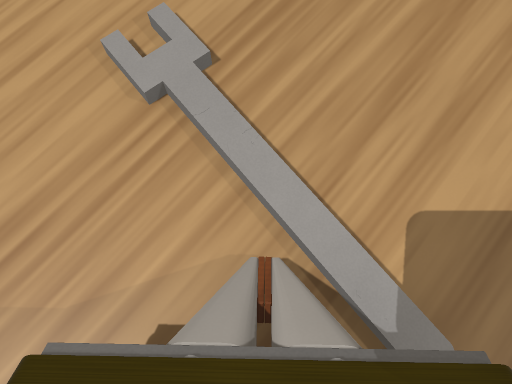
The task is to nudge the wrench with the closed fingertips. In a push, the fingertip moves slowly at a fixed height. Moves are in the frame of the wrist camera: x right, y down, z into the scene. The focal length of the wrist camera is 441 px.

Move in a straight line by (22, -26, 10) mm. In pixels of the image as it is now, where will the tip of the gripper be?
(323, 189)

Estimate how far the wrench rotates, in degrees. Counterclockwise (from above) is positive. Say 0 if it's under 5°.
16
